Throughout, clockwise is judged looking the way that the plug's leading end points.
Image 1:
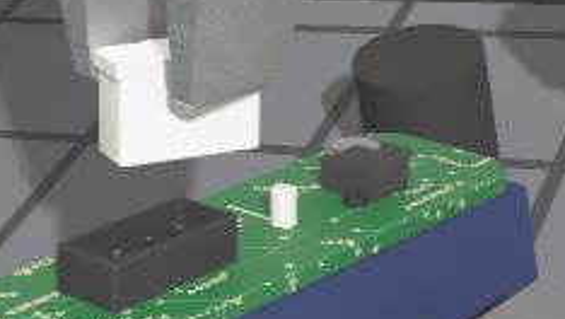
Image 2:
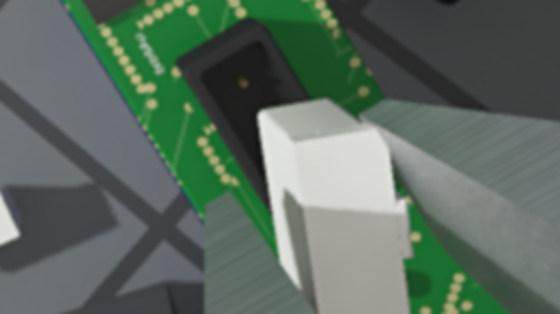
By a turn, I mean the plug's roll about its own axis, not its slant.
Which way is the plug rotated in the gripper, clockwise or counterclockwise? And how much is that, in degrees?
23 deg clockwise
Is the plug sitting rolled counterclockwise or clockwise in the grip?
clockwise
